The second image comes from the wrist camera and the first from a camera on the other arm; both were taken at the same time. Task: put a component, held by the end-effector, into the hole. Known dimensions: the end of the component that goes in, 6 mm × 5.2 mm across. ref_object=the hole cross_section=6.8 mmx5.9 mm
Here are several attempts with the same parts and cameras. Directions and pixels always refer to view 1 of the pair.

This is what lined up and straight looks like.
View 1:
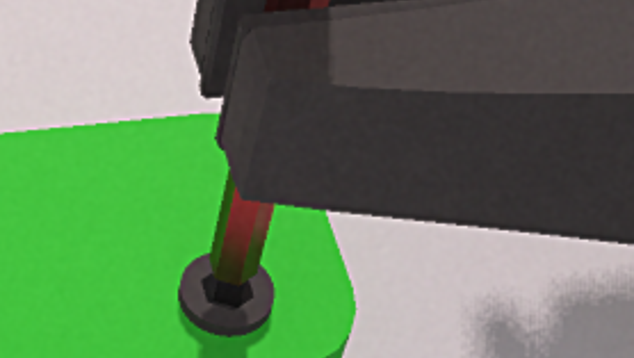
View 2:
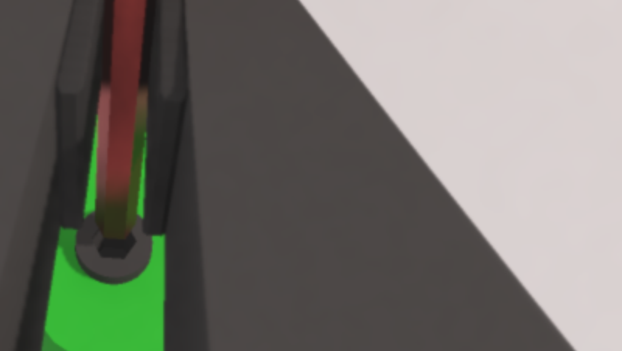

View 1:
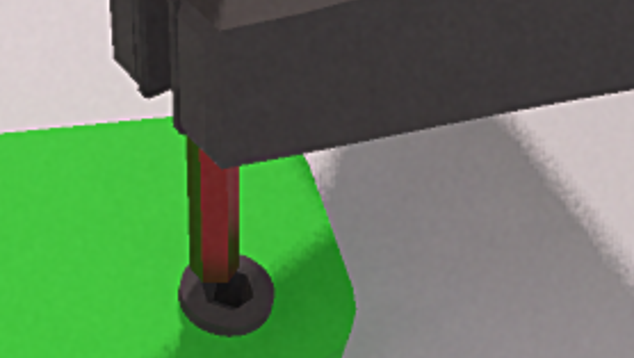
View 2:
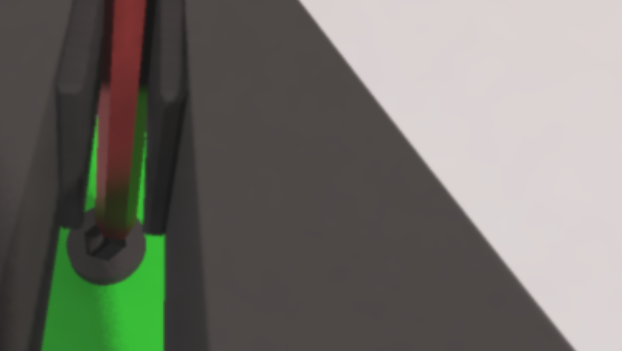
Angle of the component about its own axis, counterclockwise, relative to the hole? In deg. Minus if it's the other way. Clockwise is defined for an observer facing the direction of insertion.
18.2

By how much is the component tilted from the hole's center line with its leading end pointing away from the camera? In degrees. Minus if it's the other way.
-6.0
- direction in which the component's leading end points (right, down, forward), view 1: [0.12, 0.70, 0.70]
